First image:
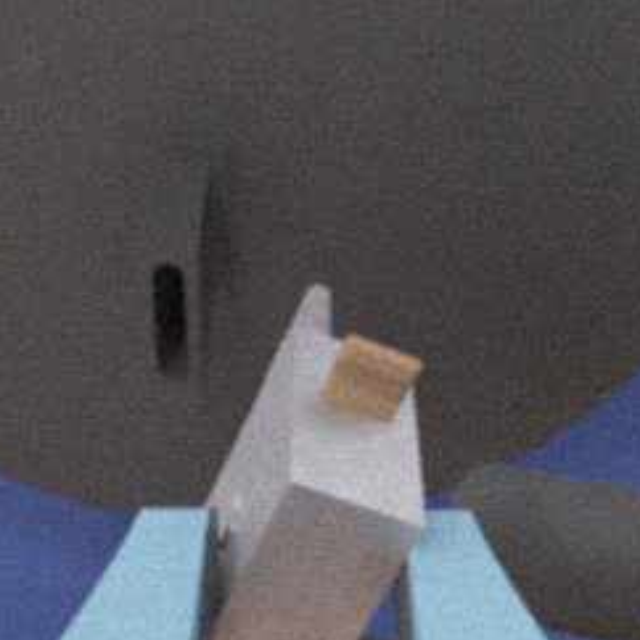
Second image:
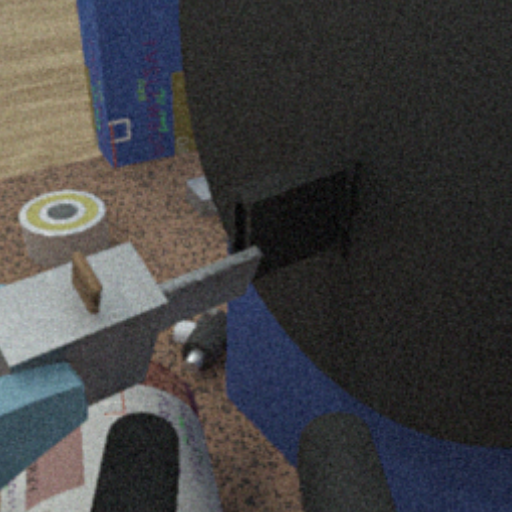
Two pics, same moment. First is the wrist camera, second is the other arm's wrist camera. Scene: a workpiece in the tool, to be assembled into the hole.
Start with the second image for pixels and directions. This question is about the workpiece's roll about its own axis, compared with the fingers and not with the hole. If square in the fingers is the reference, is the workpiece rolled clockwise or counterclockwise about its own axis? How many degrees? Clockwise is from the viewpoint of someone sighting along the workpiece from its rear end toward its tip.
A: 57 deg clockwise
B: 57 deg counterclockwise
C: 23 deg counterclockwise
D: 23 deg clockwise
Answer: D
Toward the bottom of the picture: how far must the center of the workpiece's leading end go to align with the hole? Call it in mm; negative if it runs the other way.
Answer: -6.3
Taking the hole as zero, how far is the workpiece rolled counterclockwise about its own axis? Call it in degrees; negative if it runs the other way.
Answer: -23
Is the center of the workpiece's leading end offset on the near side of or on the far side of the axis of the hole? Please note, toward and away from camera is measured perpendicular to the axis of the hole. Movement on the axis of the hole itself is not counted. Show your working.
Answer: The second image: tip at [249, 271], hole at [240, 237]
The first image: tip at [297, 335], hole at [170, 323]
Let g be the gap along the axis, d the offset away from the second image's camera, and s the offset downward in the second image
s ≈ 6.3 mm
In the second image it looks 0.4 mm out along the axis: 0.86 g + 0.5 d - 0.01 s = 0.4
In the first image it looks 12.9 mm across the axis (right is positive): -0.64 d + 0.77 s = 12.9
Solving: g = 7.9 mm, d = -12.6 mm
Answer: near side
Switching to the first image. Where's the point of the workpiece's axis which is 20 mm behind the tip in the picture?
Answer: [295, 446]
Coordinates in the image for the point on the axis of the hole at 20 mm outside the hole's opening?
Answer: [155, 426]
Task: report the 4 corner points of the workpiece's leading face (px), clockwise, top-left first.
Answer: [311, 283], [330, 291], [283, 385], [265, 378]
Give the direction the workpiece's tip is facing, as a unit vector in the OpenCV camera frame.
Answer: [0.00, -0.62, 0.78]
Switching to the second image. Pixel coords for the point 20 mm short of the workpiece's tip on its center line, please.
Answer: [147, 314]
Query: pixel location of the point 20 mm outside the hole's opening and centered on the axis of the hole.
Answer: [148, 272]
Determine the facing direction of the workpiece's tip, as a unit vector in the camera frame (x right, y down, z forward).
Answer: [0.83, -0.39, 0.40]
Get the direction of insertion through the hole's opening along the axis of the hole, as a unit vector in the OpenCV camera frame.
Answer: [0.83, -0.39, 0.40]
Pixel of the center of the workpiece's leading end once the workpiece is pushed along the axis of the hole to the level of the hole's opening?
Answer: [286, 256]
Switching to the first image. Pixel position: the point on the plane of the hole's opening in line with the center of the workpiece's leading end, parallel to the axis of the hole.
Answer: [298, 298]
